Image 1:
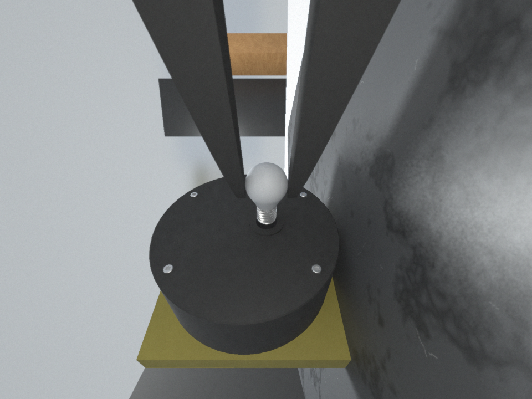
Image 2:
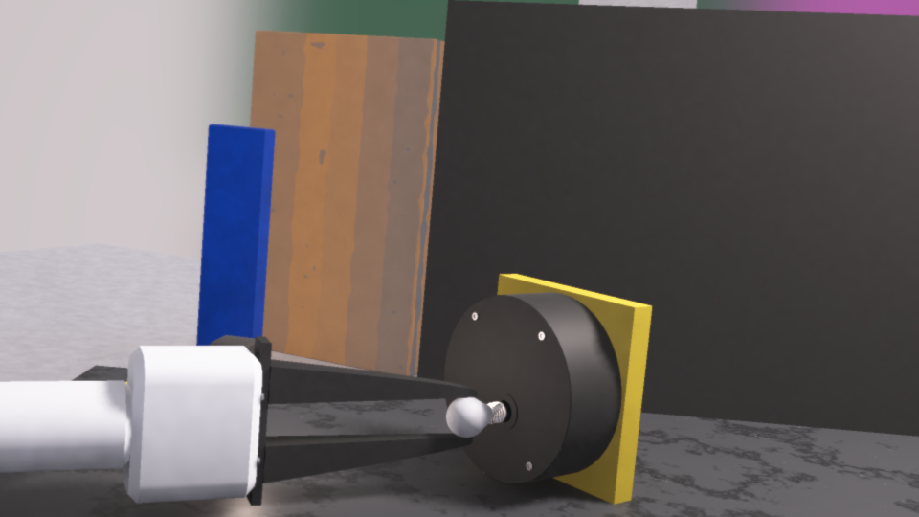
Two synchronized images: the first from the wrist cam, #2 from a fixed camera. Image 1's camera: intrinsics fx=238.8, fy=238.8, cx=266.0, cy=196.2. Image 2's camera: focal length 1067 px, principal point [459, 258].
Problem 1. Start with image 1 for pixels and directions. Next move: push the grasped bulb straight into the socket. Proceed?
Yes. It's lined up and straight, so push it straight in.
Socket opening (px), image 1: [266, 221]
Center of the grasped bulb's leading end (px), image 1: [266, 217]
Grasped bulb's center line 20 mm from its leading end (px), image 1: [266, 192]
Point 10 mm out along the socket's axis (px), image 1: [266, 209]
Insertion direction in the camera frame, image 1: [0.00, 0.75, 0.66]
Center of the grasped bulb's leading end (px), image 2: [500, 412]
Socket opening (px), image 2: [504, 411]
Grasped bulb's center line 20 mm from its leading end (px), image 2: [474, 415]
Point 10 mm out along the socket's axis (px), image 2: [491, 413]
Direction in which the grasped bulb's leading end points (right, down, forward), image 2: [0.77, -0.01, 0.64]
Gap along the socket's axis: 3.1 mm
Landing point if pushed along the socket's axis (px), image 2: [504, 411]
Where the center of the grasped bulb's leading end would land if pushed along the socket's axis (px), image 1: [266, 221]
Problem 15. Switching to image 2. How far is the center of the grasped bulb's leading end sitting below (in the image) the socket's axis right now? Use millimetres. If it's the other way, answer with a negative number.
0.0
